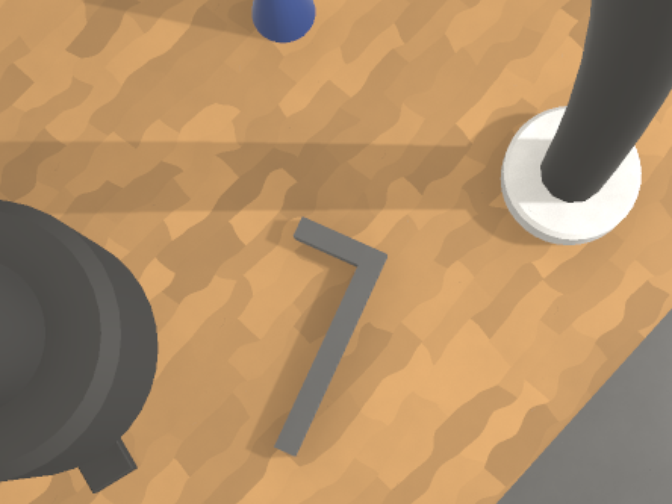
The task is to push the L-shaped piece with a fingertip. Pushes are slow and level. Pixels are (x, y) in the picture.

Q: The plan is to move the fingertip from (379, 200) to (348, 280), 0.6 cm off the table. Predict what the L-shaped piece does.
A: It slides along with almost no turn.
